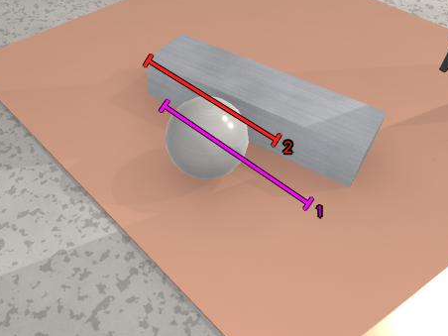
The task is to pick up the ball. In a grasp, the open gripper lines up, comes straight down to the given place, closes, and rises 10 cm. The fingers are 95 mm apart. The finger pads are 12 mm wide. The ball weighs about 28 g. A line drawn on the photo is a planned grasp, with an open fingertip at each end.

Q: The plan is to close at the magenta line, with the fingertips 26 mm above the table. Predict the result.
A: It's held firmly, and lifts cleanly.
